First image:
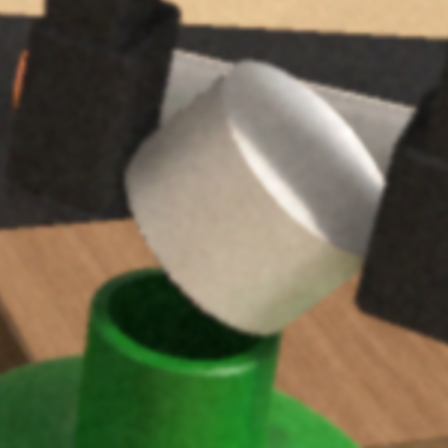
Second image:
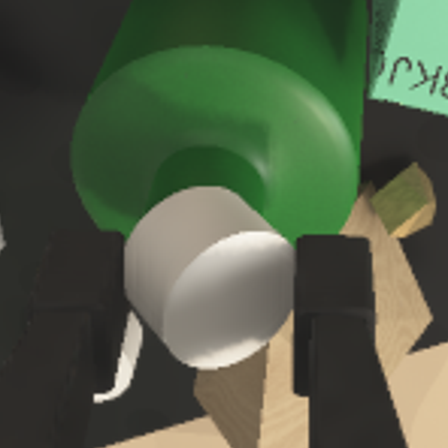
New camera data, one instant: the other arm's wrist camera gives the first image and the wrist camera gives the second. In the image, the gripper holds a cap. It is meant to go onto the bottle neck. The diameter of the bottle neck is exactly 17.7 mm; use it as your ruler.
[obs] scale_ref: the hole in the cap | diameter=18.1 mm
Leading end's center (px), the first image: [209, 236]
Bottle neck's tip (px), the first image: [185, 315]
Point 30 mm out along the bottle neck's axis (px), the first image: [225, 19]
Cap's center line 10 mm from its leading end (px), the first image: [284, 176]
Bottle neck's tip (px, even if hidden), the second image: [195, 249]
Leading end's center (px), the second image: [187, 251]
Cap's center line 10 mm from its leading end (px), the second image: [222, 288]
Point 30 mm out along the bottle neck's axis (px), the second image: [157, 398]
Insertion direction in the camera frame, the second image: [0.06, -0.50, 0.86]
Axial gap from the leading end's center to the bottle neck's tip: 6 mm
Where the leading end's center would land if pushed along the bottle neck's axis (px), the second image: [194, 224]
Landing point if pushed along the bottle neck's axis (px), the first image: [201, 293]

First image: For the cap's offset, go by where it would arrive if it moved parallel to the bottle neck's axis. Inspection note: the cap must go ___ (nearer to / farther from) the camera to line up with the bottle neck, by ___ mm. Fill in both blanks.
Nearer to, 4 mm

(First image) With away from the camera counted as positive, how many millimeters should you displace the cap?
-4 mm

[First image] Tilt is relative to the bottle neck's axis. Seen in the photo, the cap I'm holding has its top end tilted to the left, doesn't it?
No

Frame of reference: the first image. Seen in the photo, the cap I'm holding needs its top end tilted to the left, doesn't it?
Yes

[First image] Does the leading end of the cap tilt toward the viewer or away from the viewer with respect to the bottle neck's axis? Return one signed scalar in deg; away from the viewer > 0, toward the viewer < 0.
+7

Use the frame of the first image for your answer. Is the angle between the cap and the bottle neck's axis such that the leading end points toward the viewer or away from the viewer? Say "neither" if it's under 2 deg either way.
Away
